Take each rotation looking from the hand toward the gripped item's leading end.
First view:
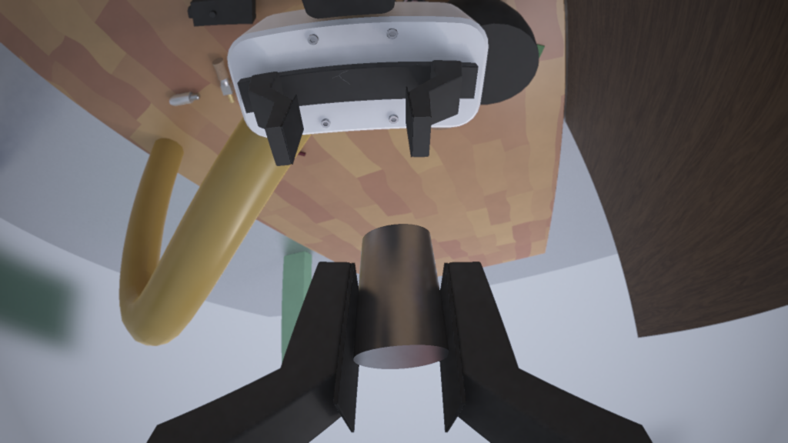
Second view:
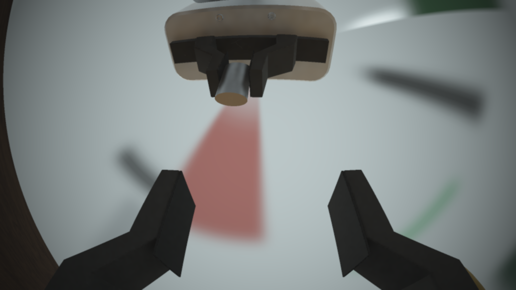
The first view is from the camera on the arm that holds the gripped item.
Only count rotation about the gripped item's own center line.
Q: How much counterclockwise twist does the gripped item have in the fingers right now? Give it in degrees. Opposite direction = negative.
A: 7

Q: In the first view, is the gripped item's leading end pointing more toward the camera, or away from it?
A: away
